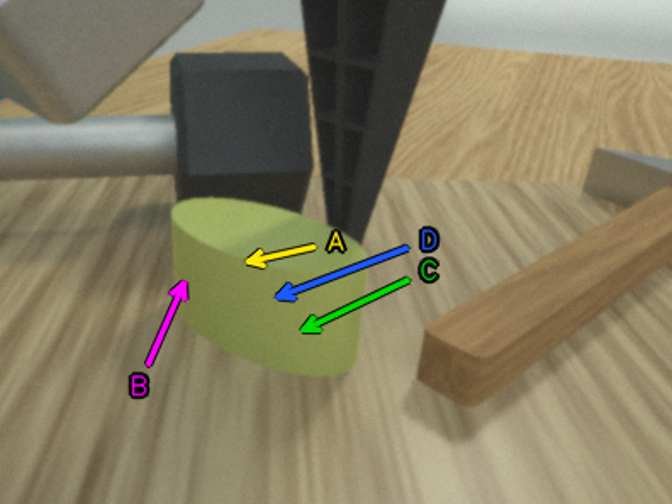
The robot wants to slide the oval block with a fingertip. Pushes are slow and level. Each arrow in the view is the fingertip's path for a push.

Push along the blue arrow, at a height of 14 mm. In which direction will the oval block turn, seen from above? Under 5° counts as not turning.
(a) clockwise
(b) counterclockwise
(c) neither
a
